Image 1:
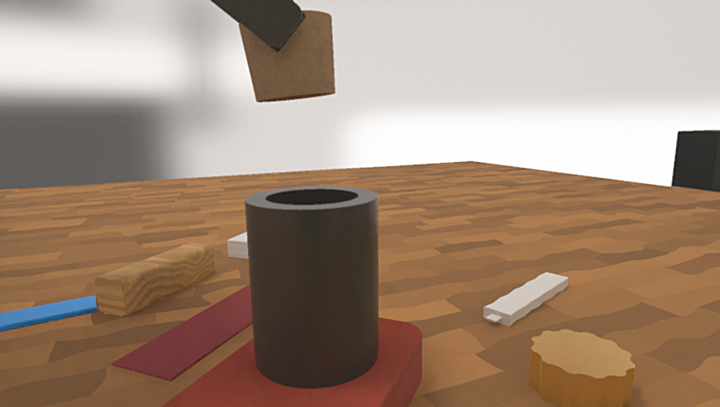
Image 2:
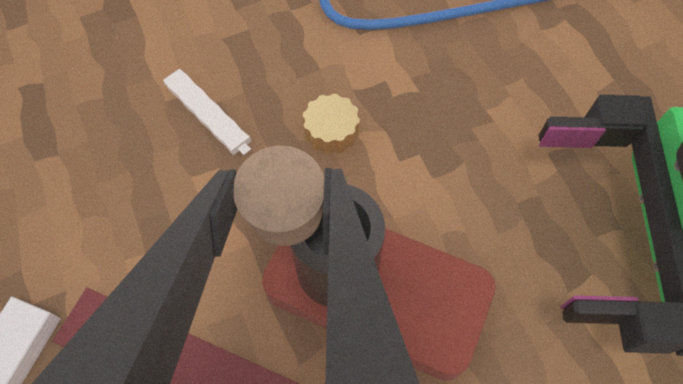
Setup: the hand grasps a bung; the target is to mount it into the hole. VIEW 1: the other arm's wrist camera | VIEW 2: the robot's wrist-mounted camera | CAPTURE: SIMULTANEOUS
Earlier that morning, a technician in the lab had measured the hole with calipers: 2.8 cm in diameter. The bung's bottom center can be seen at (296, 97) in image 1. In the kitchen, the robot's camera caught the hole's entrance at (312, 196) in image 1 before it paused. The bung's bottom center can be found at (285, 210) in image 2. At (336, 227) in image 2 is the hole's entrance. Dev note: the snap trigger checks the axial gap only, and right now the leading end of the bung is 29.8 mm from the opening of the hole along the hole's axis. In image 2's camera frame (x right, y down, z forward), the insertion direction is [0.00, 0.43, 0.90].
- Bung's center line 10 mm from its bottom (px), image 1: (291, 66)
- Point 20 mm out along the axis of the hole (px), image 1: (309, 129)
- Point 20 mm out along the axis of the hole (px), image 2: (335, 207)
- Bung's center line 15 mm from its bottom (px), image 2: (281, 196)
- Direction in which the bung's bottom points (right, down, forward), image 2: [0.00, 0.34, 0.94]
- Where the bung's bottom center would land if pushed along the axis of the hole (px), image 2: (292, 240)
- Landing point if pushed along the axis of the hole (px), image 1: (299, 187)

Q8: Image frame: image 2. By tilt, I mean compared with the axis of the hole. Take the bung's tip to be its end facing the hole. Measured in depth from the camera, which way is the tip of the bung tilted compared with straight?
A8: Away from the camera

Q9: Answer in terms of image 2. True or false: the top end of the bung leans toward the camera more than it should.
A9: True

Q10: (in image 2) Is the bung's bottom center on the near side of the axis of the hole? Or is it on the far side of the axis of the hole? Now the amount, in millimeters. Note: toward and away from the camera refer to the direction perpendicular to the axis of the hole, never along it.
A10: 3 mm to the near side

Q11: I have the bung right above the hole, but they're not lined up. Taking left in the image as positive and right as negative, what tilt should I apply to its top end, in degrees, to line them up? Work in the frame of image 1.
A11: -6°

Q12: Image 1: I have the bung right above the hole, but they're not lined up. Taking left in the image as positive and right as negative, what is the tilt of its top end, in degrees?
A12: 6°
